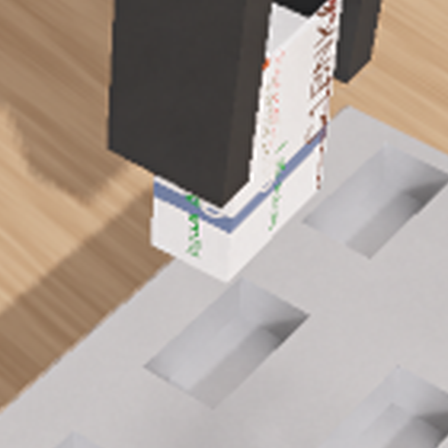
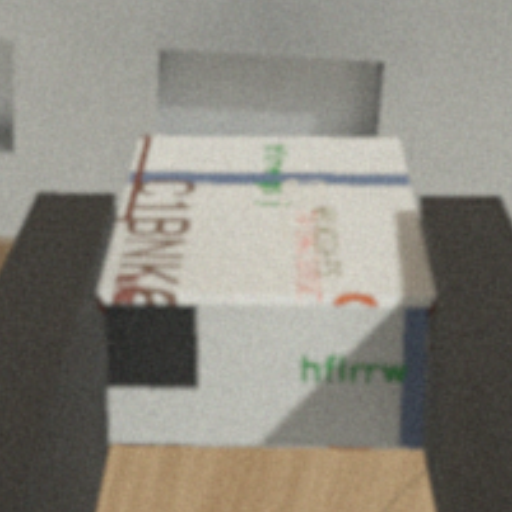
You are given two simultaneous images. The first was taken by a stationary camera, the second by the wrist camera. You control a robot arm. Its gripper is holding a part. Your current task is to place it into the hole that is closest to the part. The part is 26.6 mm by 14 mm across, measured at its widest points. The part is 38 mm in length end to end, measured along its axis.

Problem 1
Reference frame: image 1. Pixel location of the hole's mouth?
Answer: [227, 341]

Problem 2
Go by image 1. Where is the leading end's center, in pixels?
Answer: [237, 218]

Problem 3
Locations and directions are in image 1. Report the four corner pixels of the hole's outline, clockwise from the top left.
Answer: [142, 366], [241, 276], [311, 315], [213, 409]

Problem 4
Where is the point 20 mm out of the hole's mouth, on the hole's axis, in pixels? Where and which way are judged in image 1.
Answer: [233, 256]

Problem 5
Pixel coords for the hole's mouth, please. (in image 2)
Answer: [267, 113]

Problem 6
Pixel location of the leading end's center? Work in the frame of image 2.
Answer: [269, 197]

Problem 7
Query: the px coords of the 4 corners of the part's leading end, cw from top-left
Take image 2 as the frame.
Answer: [147, 139], [392, 141], [388, 254], [149, 251]

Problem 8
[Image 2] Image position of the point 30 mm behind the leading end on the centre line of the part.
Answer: [266, 329]

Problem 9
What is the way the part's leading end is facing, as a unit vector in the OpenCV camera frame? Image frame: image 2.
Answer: [0.05, -0.33, 0.94]

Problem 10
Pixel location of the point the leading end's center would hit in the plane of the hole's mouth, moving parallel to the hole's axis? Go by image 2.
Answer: [269, 111]

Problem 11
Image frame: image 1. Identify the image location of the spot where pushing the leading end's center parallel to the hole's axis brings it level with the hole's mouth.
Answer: [228, 342]

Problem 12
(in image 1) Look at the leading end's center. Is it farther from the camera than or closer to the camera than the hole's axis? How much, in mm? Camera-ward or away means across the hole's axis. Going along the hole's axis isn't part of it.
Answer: 0 mm

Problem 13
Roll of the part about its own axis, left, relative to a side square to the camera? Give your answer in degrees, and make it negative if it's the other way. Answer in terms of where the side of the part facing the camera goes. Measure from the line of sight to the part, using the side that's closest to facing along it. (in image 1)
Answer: +31

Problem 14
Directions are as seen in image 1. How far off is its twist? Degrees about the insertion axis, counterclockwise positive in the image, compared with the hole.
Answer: +3

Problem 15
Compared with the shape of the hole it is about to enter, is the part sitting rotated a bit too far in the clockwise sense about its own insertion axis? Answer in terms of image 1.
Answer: No

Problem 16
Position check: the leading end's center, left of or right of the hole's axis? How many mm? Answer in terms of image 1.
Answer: 0 mm
